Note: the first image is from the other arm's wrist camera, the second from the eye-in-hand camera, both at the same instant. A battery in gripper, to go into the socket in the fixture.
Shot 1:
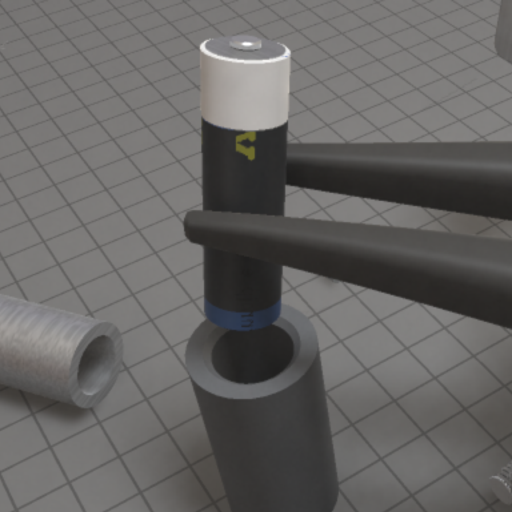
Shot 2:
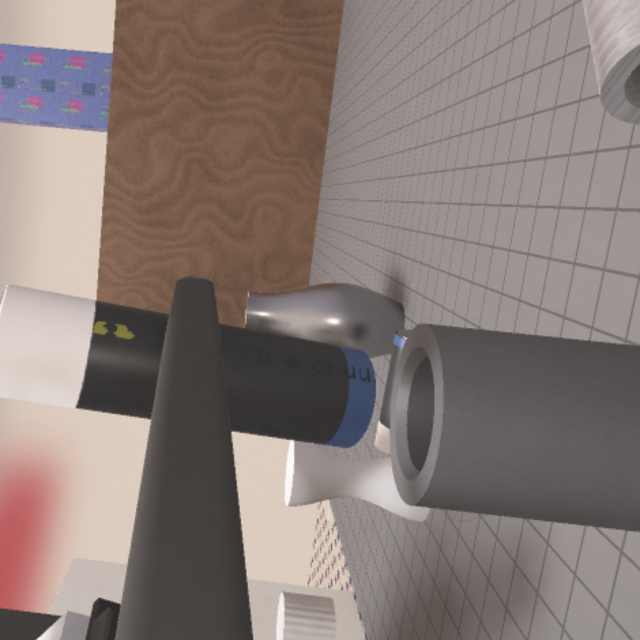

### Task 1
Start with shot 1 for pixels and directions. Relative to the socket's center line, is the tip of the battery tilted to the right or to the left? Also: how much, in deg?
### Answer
left, 11°
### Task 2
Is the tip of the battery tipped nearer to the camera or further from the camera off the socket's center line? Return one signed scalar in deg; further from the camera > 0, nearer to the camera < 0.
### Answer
-12
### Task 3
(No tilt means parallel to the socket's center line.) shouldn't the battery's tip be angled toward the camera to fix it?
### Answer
no
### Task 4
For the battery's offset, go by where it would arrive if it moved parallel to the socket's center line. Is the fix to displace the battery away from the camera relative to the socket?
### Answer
No
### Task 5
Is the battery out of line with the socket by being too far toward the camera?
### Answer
No
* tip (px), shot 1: (242, 311)
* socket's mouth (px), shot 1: (251, 347)
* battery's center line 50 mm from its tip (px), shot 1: (245, 47)
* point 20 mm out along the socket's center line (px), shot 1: (235, 272)
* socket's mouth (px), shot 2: (413, 412)
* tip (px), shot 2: (352, 398)
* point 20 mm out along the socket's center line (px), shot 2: (274, 397)
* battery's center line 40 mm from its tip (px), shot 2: (74, 352)
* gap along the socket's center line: 8.9 mm
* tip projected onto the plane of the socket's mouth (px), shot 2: (414, 405)
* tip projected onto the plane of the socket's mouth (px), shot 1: (249, 343)
